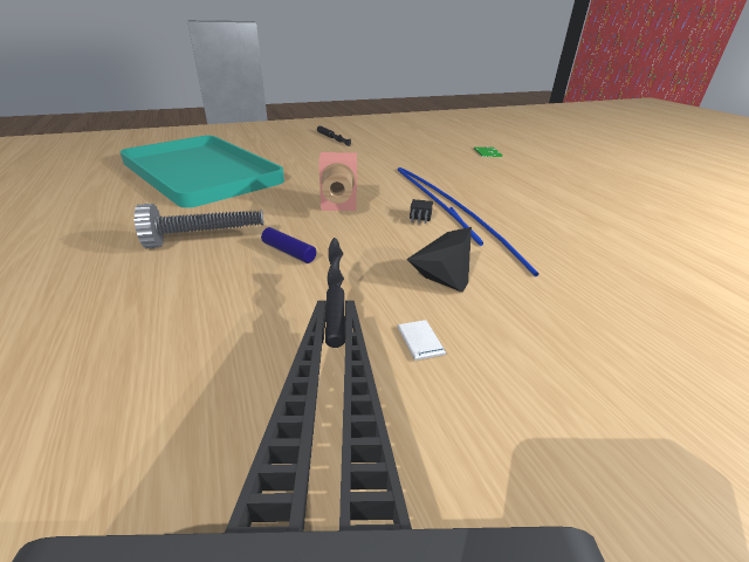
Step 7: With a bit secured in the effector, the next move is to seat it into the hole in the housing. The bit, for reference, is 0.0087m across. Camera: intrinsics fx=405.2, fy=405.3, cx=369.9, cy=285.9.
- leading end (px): (335, 243)
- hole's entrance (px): (337, 189)
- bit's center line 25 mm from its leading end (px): (335, 271)
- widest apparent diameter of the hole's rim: 15 px
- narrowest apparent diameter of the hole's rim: 14 px
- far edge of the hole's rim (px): (336, 196)
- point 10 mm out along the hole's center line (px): (336, 194)
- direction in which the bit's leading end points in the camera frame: [-0.06, -0.65, 0.76]
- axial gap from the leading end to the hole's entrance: 79 mm
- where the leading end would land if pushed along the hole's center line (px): (340, 191)
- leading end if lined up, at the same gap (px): (331, 241)
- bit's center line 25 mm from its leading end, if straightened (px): (333, 266)
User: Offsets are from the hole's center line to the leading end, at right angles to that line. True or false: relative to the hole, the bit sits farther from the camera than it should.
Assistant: True
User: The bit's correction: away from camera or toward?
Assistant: Toward the camera.
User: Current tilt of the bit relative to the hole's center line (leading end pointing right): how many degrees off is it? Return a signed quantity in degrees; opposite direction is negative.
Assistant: -2.6
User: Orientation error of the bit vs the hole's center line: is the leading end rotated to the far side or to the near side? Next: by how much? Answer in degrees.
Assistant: 6.1° to the near side
